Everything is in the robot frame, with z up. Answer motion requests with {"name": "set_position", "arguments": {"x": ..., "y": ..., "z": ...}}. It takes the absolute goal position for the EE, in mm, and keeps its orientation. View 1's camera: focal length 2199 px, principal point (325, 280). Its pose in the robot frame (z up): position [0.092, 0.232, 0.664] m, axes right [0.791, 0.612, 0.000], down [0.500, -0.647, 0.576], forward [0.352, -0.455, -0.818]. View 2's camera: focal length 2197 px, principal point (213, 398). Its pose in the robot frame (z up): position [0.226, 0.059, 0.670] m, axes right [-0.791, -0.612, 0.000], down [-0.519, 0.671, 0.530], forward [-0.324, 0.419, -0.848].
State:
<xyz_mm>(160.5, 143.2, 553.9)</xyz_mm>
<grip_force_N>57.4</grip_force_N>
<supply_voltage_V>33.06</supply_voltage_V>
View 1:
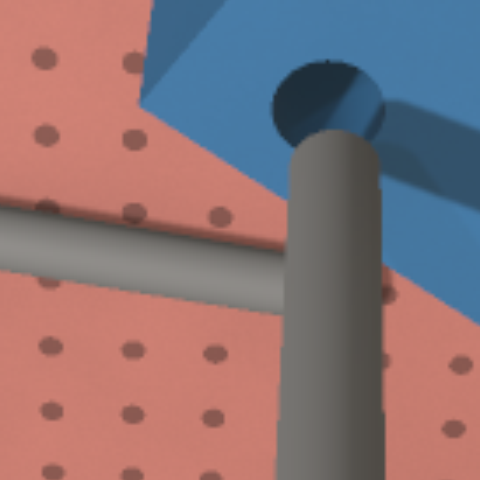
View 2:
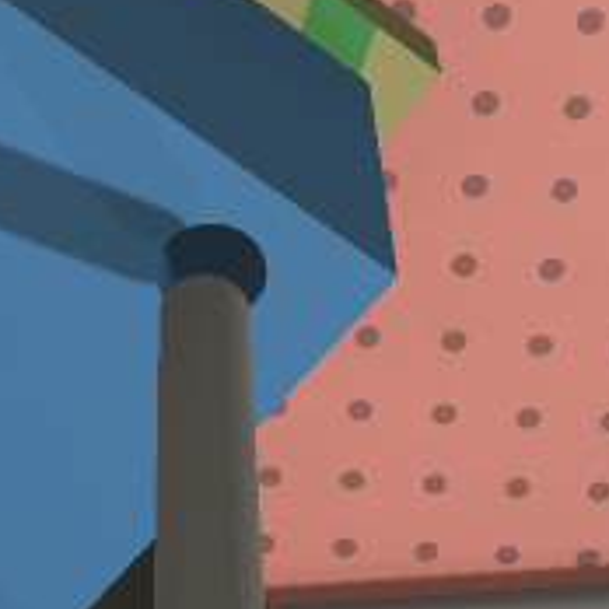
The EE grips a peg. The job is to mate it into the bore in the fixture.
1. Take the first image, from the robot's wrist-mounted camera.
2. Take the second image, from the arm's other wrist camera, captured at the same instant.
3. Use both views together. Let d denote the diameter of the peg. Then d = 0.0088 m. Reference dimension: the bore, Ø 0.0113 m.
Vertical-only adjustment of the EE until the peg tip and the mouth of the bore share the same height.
{"name": "set_position", "arguments": {"x": 160.5, "y": 143.2, "z": 544.2}}
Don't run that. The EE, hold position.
{"name": "set_position", "arguments": {"x": 160.5, "y": 143.2, "z": 553.9}}
